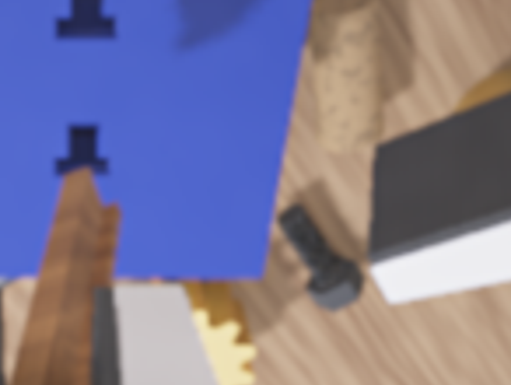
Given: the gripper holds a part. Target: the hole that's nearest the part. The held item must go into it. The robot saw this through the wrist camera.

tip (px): [86, 196]
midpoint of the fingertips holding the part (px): [47, 379]
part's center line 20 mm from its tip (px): [73, 258]
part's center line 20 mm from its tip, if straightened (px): [90, 273]

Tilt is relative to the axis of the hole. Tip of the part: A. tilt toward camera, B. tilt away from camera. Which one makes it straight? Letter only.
A

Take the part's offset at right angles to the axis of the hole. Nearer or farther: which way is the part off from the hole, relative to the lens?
Nearer

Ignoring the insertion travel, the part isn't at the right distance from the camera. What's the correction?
Move it farther from the camera.

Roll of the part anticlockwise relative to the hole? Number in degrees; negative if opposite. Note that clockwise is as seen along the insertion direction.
22

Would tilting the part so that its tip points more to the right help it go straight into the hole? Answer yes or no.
no

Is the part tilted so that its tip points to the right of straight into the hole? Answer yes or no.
yes
